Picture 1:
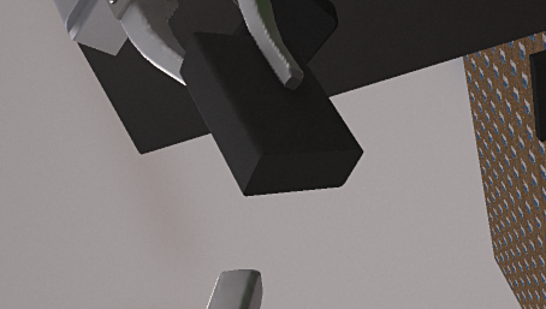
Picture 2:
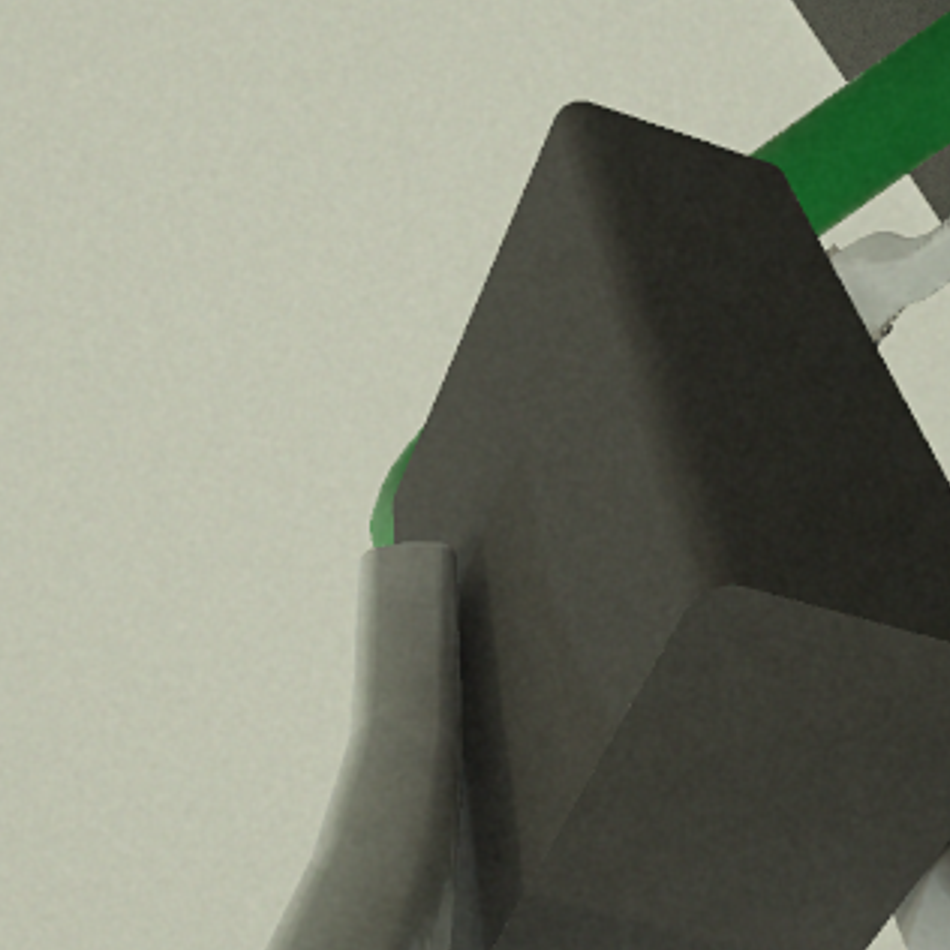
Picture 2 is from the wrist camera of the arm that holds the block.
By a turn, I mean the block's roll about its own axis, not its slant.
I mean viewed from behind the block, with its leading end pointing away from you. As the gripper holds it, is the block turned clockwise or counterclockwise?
Clockwise
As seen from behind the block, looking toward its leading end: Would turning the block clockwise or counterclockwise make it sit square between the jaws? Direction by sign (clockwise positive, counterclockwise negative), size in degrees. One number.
-19
